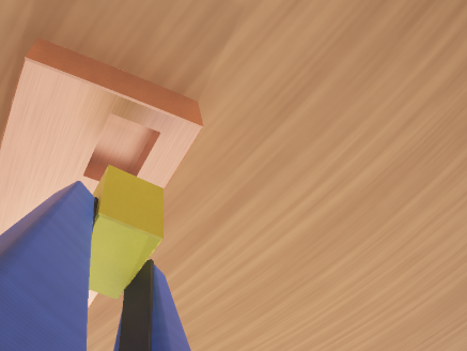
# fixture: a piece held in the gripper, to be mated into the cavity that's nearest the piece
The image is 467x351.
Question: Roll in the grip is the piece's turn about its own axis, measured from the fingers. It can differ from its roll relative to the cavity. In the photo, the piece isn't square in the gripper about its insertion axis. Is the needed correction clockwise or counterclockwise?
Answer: Clockwise
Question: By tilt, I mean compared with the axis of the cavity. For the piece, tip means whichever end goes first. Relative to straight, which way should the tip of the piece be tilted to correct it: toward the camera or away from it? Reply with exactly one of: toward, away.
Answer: toward
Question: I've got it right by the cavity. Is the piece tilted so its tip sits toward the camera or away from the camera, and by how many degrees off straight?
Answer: Tip away from the camera, 5°
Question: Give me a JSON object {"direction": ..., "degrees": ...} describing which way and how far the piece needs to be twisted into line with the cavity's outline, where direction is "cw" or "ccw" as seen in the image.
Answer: {"direction": "ccw", "degrees": 3}
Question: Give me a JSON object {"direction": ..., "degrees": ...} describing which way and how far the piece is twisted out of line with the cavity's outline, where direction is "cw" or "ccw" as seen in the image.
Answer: {"direction": "cw", "degrees": 3}
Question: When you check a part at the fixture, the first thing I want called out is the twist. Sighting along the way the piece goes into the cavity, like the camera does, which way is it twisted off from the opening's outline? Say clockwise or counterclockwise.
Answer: clockwise
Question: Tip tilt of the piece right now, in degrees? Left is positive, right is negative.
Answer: -3°
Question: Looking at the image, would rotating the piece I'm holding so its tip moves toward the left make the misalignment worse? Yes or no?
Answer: No
